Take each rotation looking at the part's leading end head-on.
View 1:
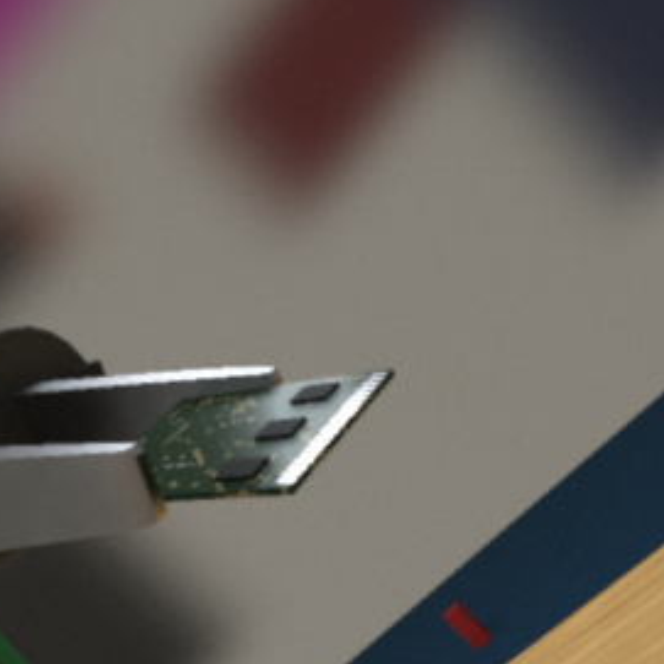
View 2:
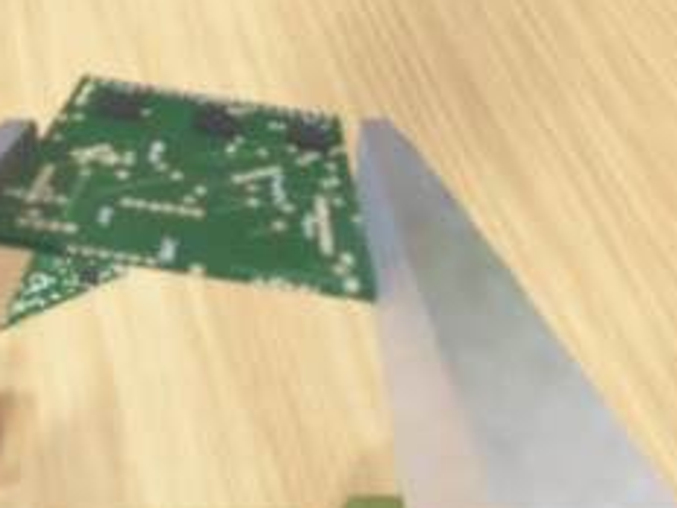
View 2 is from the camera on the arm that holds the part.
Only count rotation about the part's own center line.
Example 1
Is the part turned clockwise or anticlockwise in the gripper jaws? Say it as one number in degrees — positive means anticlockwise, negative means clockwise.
+10
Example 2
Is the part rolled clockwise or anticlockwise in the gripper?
Anticlockwise
